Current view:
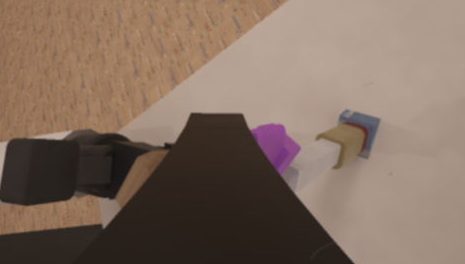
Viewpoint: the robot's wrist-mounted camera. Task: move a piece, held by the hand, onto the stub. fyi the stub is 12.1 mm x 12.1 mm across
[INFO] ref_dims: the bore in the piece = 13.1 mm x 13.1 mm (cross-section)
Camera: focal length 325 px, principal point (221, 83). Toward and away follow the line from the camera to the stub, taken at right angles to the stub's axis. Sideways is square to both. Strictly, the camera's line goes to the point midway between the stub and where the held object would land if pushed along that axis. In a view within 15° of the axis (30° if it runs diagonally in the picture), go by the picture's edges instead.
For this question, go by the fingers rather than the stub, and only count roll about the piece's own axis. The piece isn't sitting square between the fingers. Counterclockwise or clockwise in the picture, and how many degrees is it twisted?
Clockwise, 23°
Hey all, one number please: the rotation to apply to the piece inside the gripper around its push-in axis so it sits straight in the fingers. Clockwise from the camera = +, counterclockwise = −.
-23°
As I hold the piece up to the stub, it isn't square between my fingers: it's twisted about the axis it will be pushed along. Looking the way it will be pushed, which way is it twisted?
Clockwise
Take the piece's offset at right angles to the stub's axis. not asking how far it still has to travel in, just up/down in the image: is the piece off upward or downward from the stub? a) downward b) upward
b
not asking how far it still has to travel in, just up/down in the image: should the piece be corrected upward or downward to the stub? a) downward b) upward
a
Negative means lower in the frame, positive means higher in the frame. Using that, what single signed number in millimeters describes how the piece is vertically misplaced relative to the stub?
+12.1 mm
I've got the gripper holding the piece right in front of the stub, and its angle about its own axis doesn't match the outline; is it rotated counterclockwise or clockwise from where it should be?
It's rotated 23° clockwise from where it should be.
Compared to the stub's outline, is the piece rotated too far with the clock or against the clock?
with
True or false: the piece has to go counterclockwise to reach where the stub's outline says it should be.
True.
